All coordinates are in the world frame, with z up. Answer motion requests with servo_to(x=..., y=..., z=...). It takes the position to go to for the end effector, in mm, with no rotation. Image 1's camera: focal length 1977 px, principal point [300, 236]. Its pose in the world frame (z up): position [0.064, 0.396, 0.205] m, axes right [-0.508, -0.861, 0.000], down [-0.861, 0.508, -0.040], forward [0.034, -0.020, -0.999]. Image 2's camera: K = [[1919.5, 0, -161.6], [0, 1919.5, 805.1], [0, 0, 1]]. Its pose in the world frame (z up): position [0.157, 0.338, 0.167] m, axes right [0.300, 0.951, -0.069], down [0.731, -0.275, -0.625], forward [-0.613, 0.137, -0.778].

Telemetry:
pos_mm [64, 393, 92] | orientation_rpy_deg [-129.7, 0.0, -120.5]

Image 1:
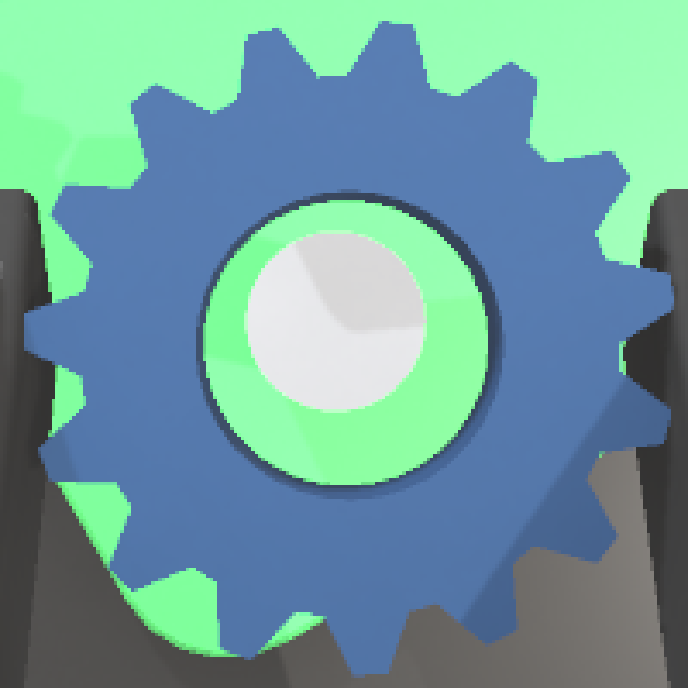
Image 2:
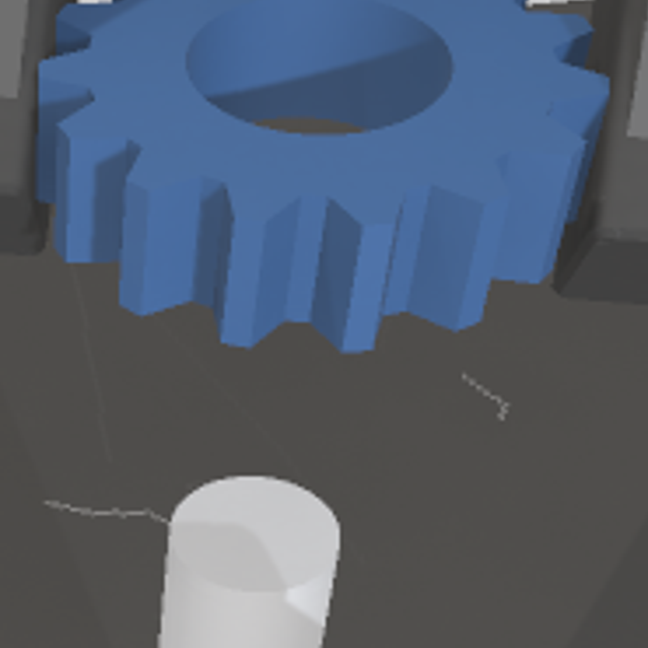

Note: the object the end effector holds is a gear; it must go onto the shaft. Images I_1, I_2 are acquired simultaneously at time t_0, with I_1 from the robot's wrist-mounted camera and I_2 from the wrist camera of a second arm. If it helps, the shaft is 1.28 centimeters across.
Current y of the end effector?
393 mm
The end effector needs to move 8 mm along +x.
servo_to(x=72, y=393, z=92)
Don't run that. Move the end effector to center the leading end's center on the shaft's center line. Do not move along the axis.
servo_to(x=65, y=392, z=92)
